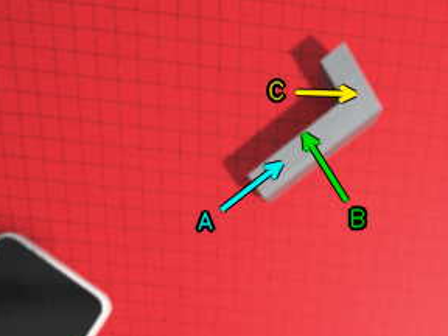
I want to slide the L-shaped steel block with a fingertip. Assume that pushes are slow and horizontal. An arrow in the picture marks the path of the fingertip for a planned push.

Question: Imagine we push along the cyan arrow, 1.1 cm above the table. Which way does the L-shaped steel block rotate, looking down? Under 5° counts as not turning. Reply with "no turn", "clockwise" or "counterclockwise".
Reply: no turn
